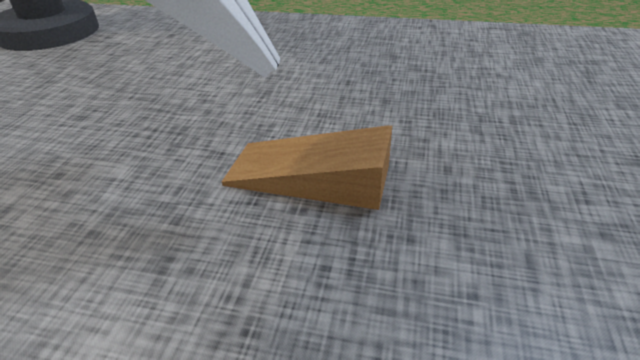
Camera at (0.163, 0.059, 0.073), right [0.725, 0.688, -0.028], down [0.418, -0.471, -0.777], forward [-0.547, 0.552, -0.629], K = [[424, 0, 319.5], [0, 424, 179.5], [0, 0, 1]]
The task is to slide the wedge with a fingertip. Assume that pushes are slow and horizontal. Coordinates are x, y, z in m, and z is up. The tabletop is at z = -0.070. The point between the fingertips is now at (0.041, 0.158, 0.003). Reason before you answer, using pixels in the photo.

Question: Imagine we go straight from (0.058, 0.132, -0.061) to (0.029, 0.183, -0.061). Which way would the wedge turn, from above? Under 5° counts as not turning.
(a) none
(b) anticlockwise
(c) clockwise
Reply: Center of mass: (326, 165)
Path: (268, 239) to (306, 159)
Looking along the push, its line passes 0.012 m left of the center of mass.
Pushing on the left turns it clockwise.
Answer: c
